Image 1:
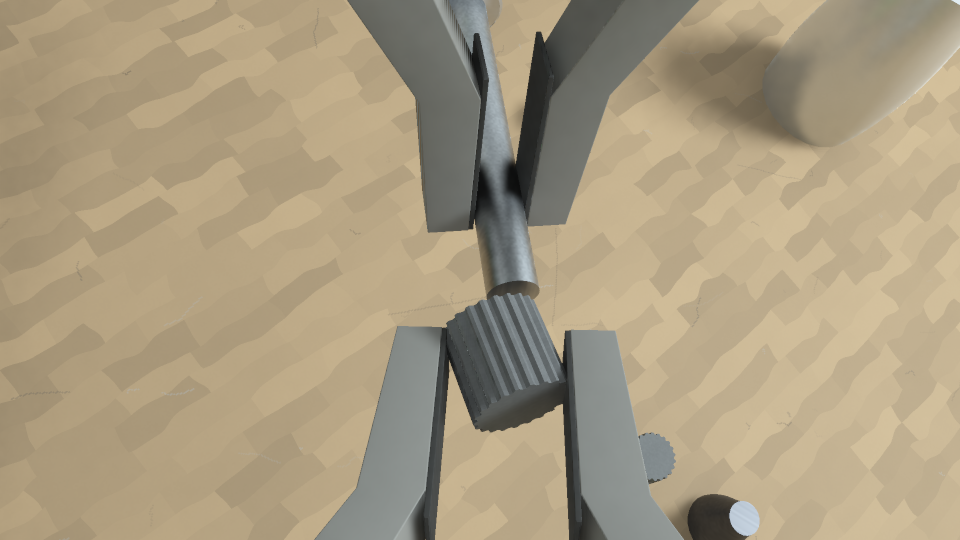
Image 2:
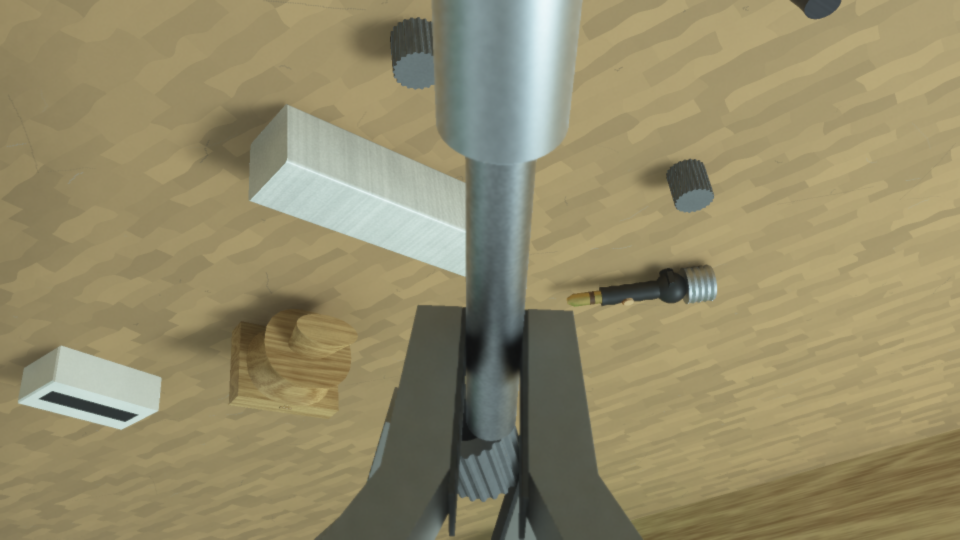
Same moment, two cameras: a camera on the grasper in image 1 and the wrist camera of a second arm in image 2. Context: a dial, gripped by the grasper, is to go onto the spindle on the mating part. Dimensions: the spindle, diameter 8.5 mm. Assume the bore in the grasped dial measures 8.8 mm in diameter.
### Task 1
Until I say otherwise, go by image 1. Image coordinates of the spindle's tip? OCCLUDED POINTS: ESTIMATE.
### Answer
[513, 294]
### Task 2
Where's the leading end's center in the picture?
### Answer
[488, 321]
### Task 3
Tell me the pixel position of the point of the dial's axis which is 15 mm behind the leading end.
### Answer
[523, 406]
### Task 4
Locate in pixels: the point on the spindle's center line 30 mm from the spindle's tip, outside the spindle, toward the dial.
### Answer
[545, 481]
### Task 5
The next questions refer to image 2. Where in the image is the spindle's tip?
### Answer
[491, 418]
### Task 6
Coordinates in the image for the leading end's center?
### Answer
[466, 419]
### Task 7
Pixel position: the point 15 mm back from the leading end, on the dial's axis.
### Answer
[483, 463]
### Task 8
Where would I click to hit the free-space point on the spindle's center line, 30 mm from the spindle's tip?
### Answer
[488, 499]
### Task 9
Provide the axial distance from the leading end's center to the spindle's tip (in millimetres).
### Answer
3.5 mm
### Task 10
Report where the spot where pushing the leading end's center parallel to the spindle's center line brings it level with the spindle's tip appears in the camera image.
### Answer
[466, 408]
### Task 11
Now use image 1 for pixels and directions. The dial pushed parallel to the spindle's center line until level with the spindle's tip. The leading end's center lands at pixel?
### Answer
[485, 301]
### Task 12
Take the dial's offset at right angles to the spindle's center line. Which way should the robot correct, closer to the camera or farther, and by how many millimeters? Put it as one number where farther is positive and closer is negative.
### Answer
-1.0 mm
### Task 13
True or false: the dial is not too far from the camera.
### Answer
False
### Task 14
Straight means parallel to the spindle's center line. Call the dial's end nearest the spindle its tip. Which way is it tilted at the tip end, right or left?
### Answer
left
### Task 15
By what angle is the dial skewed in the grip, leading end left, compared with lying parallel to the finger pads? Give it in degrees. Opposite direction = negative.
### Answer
22
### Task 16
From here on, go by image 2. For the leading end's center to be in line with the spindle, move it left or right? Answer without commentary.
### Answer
right
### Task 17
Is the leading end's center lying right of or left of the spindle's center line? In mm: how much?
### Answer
left, 4.2 mm
